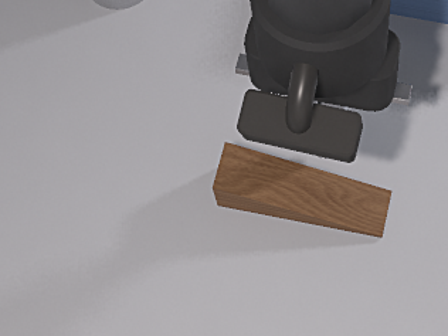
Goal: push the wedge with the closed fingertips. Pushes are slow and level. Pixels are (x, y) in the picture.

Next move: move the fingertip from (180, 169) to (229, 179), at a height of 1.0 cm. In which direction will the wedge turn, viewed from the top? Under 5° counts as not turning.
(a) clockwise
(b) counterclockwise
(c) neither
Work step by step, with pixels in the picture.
In the picture, it goes mostly right.
The center of mass is at (281, 188).
The push's line passes through the center of mass.
Pushing right, through the center of mass, slides it with almost no turn.
Answer: c
